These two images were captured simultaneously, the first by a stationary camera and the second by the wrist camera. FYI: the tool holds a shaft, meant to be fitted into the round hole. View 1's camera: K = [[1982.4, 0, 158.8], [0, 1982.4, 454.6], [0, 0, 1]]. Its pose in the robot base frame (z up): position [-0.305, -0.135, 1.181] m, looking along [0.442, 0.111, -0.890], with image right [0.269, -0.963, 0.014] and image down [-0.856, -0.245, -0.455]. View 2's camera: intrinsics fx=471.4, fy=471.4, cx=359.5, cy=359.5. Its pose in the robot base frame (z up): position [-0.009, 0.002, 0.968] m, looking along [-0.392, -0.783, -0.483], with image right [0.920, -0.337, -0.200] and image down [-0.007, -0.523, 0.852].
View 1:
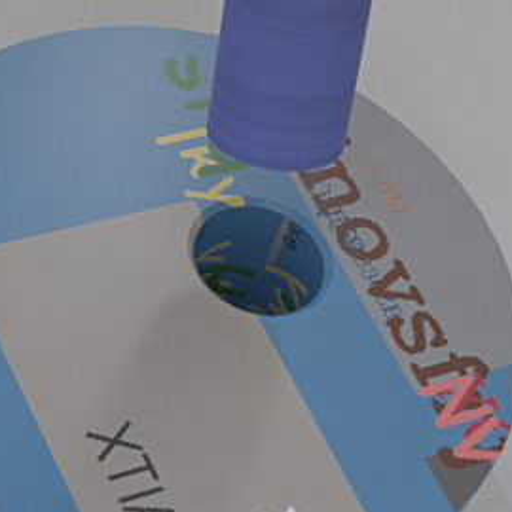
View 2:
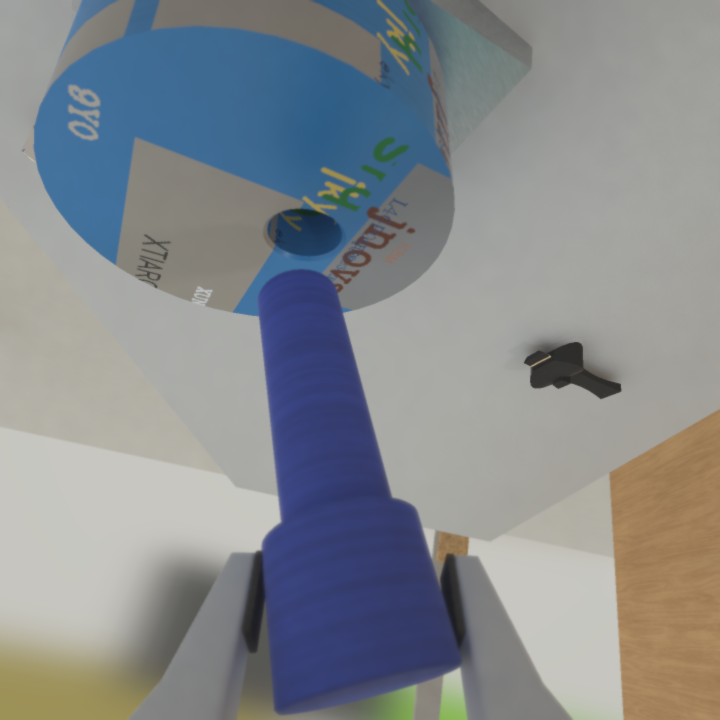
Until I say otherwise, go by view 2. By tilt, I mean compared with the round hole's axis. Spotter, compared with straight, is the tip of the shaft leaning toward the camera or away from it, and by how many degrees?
Away from the camera, 18°

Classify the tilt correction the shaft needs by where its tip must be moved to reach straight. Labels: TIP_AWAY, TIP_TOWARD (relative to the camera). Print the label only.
TIP_TOWARD

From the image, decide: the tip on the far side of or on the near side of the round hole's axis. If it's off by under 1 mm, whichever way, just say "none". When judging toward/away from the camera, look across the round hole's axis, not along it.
near side

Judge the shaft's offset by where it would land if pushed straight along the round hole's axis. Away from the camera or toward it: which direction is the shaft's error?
Toward the camera.
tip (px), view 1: (275, 135)
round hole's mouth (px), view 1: (260, 255)
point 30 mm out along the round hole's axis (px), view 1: (301, 157)
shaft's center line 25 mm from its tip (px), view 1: (296, 11)
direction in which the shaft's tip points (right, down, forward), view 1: [-0.11, 0.78, 0.61]
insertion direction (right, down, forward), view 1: [-0.21, 0.52, 0.83]
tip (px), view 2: (298, 300)
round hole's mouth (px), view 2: (304, 237)
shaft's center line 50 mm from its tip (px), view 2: (323, 433)
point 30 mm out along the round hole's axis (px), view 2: (299, 309)
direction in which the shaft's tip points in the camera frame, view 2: [-0.21, -0.76, 0.62]
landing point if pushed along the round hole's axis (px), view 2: (303, 225)
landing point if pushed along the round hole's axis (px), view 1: (236, 236)
